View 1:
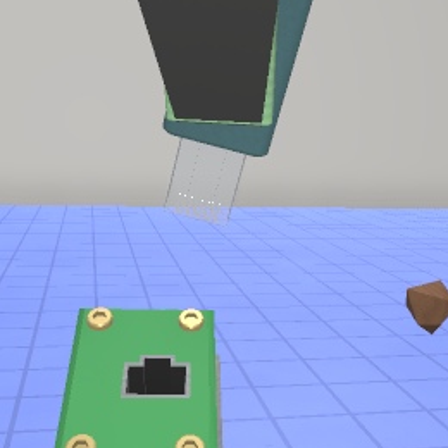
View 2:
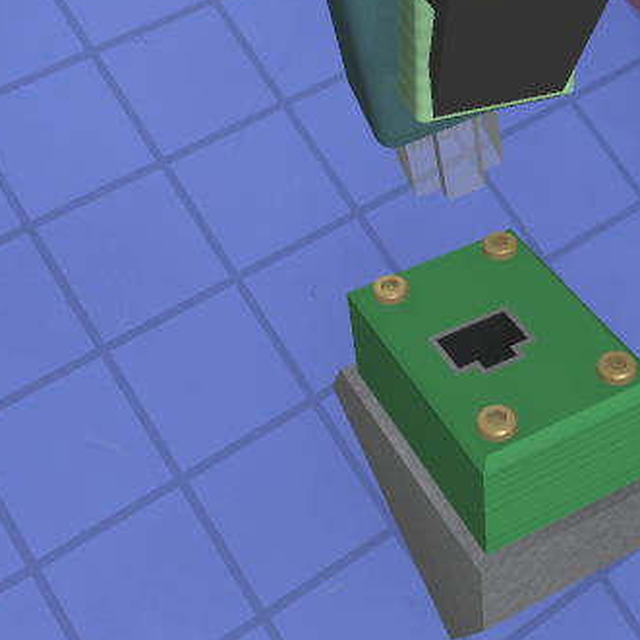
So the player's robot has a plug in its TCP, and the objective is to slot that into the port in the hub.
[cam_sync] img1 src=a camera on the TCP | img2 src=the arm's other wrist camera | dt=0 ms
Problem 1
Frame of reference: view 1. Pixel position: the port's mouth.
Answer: [156, 380]
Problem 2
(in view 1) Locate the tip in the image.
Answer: [196, 212]
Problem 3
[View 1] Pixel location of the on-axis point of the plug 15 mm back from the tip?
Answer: [216, 135]
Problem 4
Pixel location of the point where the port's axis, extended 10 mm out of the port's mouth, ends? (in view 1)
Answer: [156, 348]
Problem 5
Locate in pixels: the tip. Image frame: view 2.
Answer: [449, 162]
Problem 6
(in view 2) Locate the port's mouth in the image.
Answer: [481, 339]
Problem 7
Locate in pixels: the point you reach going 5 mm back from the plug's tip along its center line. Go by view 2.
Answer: [445, 138]
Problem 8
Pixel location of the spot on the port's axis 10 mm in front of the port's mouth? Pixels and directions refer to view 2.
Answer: [480, 290]
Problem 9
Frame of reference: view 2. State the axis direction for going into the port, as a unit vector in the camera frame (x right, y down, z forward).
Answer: [0.05, 0.76, 0.65]
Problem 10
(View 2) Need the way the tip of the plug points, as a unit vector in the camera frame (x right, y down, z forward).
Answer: [0.10, 0.50, 0.86]
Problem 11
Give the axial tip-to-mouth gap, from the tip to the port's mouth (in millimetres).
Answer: 40.0 mm
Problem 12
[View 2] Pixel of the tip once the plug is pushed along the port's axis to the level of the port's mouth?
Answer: [462, 383]
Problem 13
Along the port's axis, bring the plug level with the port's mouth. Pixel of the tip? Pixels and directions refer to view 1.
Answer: [191, 356]
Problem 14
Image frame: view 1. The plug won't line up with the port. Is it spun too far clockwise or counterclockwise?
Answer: It's spun 8° too far clockwise.
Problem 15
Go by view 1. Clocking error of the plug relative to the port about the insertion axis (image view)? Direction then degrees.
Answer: CW 8 deg
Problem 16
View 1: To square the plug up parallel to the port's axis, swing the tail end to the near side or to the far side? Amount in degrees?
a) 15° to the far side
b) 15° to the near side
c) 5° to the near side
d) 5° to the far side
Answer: b
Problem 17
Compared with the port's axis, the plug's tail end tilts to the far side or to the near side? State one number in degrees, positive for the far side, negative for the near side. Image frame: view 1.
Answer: 15
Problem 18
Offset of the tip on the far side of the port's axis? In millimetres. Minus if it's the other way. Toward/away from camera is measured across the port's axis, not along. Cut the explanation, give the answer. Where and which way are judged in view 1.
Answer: 6.4
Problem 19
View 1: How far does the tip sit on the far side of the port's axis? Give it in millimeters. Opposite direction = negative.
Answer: 6.4
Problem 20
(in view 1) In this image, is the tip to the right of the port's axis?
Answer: Yes
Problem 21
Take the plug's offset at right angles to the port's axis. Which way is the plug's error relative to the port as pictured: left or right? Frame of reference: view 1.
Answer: Right
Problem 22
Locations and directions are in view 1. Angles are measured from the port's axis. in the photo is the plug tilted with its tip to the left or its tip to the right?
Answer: left
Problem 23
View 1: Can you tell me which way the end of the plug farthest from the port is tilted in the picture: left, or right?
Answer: Right
